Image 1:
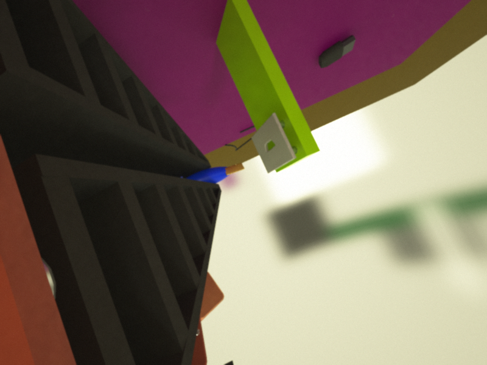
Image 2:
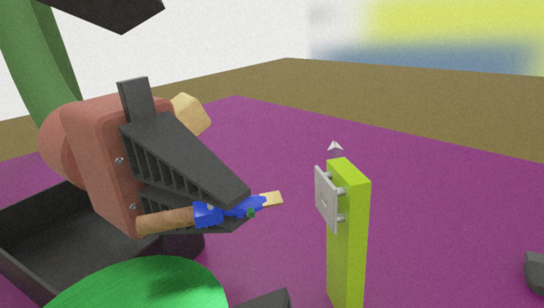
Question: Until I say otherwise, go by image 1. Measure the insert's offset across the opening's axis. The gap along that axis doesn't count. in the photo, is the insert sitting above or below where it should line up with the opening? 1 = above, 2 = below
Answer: 2
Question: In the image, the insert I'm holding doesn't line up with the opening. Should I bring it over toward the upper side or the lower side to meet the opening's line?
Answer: upper
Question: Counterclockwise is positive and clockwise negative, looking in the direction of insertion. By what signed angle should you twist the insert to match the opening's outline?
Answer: +13°
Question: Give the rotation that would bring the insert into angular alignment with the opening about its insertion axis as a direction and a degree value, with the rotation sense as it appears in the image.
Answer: anticlockwise 13 deg
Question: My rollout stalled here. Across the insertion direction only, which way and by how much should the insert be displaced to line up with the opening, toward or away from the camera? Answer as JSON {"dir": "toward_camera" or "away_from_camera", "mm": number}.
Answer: {"dir": "away_from_camera", "mm": 1}
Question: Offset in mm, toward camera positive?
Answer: 1 mm
